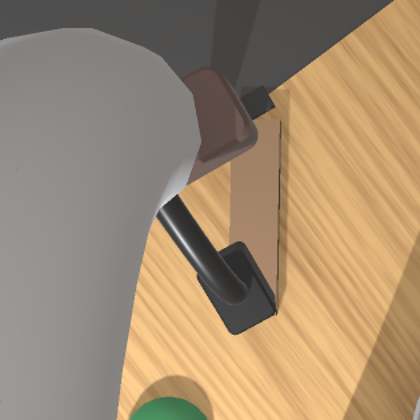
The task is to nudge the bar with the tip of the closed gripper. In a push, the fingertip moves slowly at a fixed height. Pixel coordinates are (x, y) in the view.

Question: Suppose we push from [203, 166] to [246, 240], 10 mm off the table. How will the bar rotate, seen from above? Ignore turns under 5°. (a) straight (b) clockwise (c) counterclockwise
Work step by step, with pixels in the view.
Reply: In the view, it goes mostly down.
The center of mass is at [255, 217].
The push's line passes left of the center of mass.
Pushing down, left of the center of mass, turns it counterclockwise.
Answer: c
